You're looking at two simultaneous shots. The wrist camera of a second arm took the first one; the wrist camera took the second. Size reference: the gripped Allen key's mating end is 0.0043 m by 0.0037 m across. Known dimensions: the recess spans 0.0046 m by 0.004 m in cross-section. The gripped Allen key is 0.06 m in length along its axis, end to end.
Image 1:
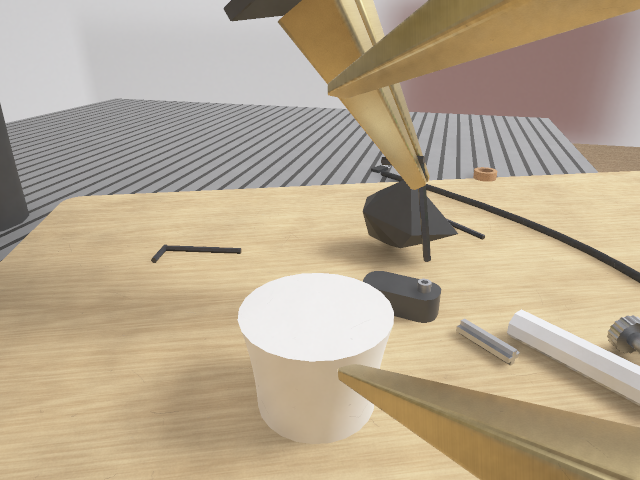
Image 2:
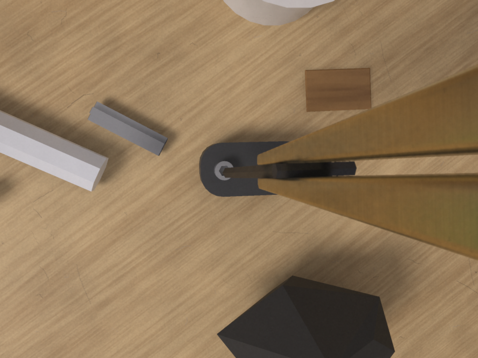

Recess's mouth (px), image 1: (424, 282)
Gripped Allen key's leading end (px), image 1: (427, 260)
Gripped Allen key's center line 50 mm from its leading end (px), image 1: (421, 175)
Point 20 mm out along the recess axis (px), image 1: (428, 250)
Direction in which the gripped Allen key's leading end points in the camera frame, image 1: [0.16, 0.90, 0.41]
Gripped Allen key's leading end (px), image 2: (227, 172)
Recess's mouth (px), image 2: (224, 170)
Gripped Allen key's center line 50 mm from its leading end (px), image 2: (271, 171)
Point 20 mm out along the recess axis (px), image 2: (229, 173)
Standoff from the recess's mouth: 14 mm
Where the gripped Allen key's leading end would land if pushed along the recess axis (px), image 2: (224, 170)
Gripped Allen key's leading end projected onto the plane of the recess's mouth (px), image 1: (424, 282)

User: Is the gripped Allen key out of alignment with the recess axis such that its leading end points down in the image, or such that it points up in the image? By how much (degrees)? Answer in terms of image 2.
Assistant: Down, 4 degrees

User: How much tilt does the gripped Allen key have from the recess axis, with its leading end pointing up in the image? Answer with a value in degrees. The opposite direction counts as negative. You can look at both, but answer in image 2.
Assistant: -4

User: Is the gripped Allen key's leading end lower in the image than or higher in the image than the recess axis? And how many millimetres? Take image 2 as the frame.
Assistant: 0 mm

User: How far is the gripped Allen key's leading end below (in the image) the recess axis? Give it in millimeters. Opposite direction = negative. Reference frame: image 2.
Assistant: 0

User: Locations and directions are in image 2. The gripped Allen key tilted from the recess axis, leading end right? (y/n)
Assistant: No

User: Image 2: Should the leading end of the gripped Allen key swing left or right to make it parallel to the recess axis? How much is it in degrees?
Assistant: Right, 8 degrees

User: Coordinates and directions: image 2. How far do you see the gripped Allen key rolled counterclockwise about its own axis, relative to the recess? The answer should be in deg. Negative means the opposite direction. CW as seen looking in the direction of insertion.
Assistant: 0
